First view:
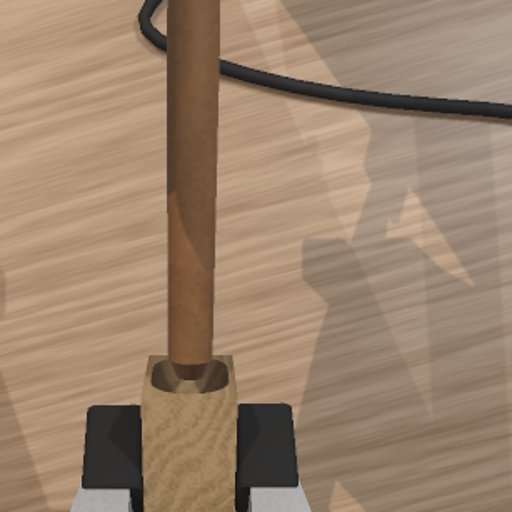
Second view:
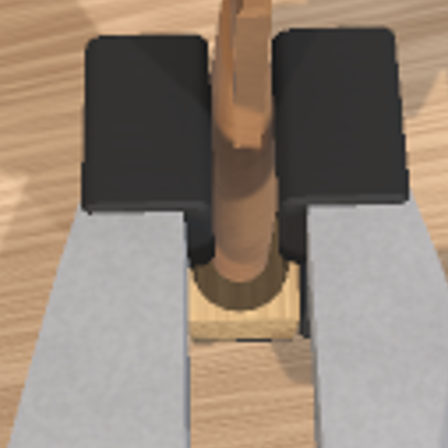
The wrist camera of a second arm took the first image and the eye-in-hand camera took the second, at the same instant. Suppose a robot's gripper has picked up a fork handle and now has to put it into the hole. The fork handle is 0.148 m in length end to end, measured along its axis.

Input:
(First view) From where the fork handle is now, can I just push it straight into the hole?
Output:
Yes. It's lined up and straight, so guide it straight in.

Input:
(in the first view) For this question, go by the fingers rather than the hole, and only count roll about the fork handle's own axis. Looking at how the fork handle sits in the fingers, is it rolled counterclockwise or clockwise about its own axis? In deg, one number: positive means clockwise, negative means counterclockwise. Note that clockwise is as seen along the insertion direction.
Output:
0.0

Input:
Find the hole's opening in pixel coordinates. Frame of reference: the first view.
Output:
(189, 374)

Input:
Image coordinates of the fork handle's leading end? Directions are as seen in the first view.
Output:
(190, 372)

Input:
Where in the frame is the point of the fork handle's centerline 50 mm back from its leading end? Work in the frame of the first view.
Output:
(193, 67)

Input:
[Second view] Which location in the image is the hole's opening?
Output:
(238, 233)

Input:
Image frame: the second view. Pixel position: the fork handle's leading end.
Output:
(238, 228)

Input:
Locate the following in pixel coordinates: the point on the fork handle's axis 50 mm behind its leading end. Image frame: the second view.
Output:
(240, 167)

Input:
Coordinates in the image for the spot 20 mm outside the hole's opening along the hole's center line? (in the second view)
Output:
(238, 212)

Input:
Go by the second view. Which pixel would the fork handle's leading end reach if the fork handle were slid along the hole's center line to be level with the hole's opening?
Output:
(238, 228)

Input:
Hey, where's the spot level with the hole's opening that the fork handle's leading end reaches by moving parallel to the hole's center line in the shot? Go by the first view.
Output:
(190, 373)
